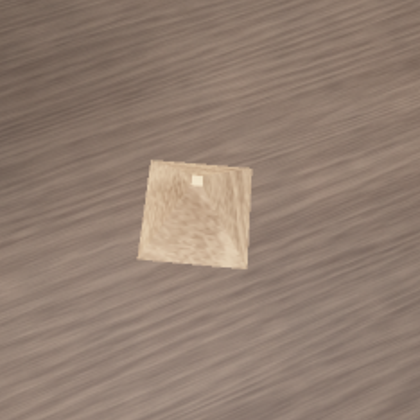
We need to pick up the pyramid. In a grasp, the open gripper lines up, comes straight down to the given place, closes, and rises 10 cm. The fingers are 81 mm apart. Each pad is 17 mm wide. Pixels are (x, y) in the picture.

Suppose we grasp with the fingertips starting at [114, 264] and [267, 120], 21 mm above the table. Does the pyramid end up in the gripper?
No.
